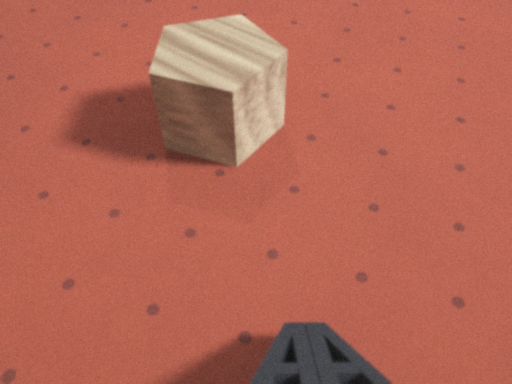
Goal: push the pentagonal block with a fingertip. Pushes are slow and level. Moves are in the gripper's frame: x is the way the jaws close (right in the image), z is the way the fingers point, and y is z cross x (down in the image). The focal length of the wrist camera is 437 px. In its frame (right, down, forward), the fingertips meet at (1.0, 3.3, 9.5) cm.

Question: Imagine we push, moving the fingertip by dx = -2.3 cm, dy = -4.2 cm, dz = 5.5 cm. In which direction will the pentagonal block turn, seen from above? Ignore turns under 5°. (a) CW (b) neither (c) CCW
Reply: b

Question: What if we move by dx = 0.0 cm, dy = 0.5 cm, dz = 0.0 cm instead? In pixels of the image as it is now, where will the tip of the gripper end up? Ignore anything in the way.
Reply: (303, 361)
